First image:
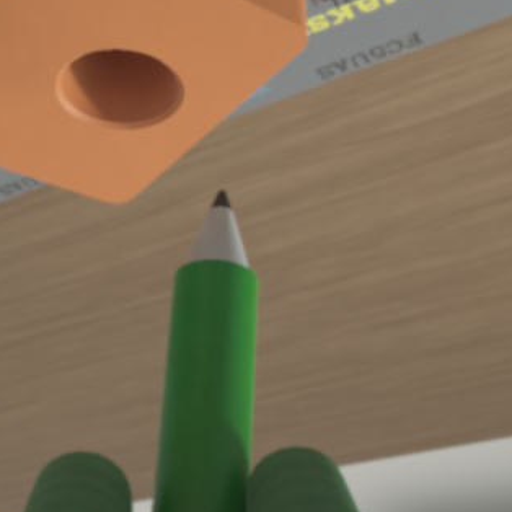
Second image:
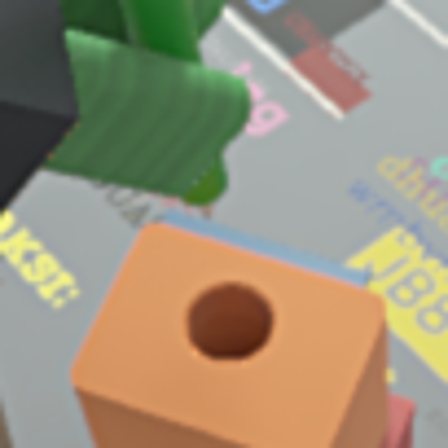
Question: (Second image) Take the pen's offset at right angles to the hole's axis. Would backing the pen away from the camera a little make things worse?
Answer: Yes

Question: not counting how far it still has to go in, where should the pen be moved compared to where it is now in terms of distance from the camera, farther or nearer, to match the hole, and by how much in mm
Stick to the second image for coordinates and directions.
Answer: nearer, 12 mm

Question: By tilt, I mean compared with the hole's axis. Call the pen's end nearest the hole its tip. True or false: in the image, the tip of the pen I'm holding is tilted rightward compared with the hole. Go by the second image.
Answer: True

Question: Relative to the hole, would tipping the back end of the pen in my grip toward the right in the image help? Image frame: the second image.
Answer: Yes

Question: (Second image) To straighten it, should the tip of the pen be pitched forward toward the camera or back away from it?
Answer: The tip should be pitched forward toward the camera.

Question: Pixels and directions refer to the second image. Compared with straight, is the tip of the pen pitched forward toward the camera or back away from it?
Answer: The tip is pitched back away from the camera.
